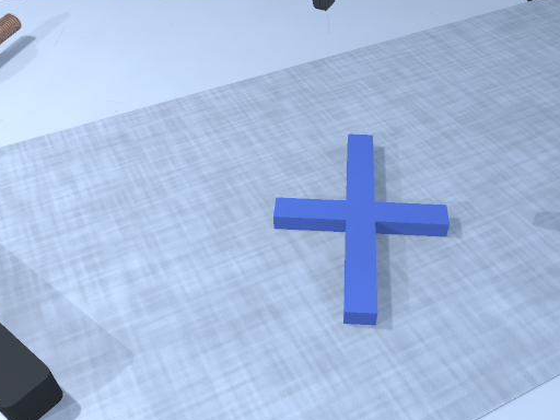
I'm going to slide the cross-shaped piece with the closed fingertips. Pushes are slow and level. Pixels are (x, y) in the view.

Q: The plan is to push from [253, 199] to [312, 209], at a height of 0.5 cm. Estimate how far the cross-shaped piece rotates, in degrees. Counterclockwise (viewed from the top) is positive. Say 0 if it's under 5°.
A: 0
